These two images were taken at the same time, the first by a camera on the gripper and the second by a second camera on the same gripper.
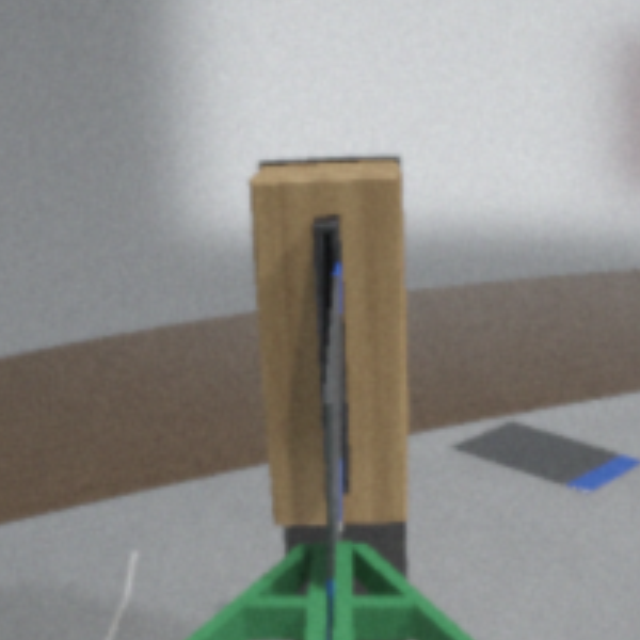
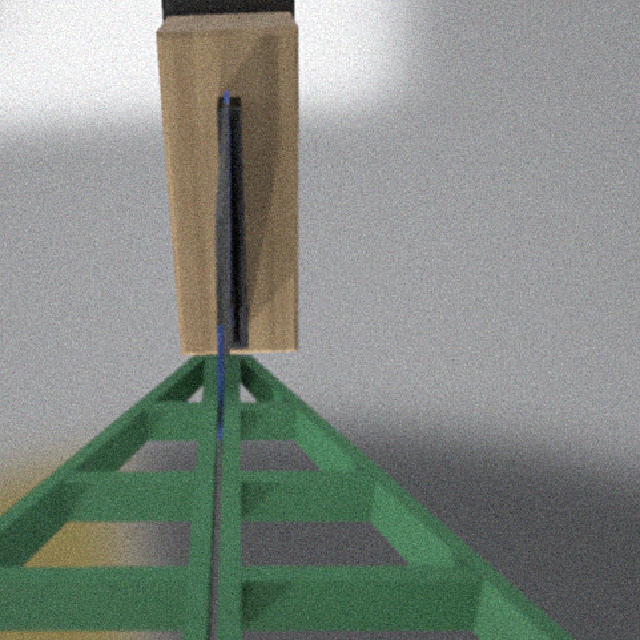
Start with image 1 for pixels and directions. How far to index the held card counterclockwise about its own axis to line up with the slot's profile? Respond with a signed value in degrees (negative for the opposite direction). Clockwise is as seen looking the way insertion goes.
2

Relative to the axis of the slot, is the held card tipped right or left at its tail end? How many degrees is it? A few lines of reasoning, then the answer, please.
Tip at [339, 392]
50 mm back along its center line: [335, 492]
If it were straight, that would be at [335, 492]
The difference has a component of 0.0 px right
At about 6.45 px/mm, that's 0.0 / 6.45 = 0.0 mm
Its tail end leans asin(0.0 / 50) = 0° that way
=> 0 degrees

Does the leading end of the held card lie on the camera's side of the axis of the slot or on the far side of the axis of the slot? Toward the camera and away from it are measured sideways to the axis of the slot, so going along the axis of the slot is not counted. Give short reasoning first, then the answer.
Image 1: tip at [339, 392], slot at [332, 365]
Image 2: tip at [227, 214], slot at [233, 238]
Let g be the gap along the axis, d the offset away from image 1's camera, and s the offset to the right in image 1
s ≈ 1.7 mm
In image 1 it looks 5.6 mm out along the axis: 0.28 g + 0.96 d - 0.02 s = 5.6
In image 2 it looks -5.5 mm out along the axis: 0.33 g - 0.94 d - 0.04 s = -5.5
Solving: g = 0.1 mm, d = 5.8 mm
=> far side

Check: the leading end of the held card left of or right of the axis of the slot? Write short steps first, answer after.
Tip at [339, 392], slot at [332, 365]
Gap along the axis ≈ 0.2 mm
Pushed straight in, it lands at [339, 392]
Its miss has a component of 8.2 px right
Scale that way ≈ 4.89 px/mm
Offset = 8.2 / 4.89 = 1.7 mm
=> right

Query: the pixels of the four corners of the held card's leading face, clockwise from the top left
[335, 270], [340, 270], [341, 505], [337, 505]

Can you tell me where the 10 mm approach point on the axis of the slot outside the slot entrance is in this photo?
[331, 379]

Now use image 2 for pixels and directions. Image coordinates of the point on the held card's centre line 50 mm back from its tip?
[224, 302]

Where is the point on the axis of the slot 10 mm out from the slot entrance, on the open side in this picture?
[233, 253]

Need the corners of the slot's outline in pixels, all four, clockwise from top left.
[226, 123], [232, 122], [240, 339], [235, 339]

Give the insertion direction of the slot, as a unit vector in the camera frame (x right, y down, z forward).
[0.00, -0.49, 0.87]

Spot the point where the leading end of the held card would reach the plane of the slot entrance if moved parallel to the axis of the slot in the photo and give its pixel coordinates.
[227, 214]
